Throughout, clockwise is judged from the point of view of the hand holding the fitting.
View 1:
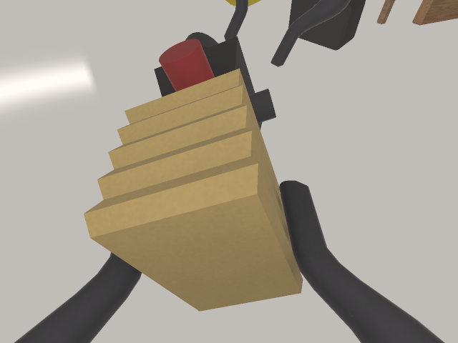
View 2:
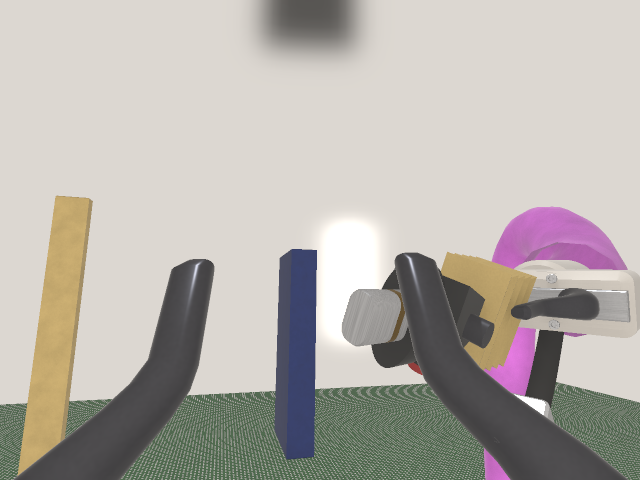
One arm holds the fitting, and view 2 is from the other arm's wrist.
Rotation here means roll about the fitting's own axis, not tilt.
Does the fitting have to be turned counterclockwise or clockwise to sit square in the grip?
clockwise
